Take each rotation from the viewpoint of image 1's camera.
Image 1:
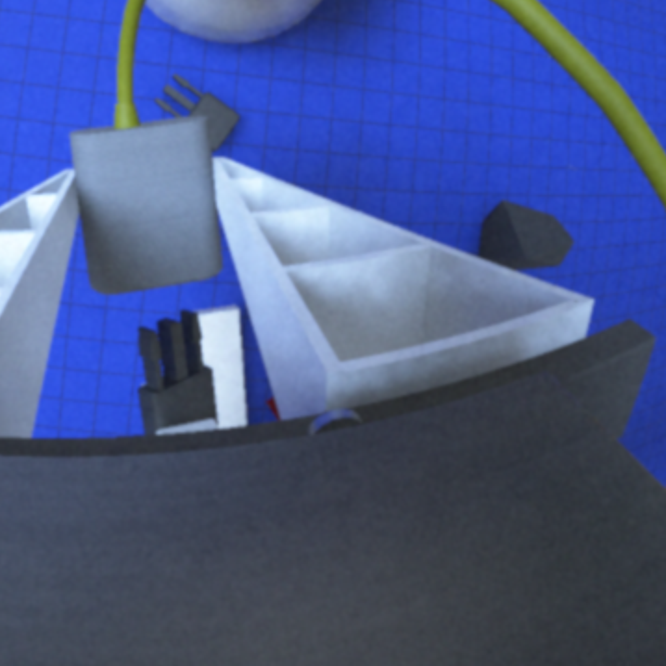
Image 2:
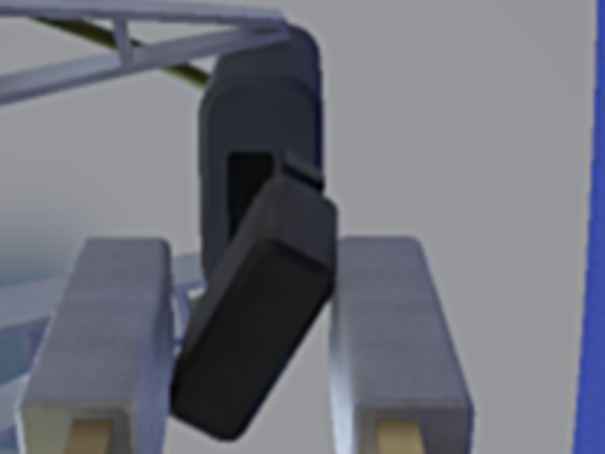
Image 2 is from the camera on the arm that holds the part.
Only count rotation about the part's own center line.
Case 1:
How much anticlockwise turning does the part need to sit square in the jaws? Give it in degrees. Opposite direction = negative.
-28.7
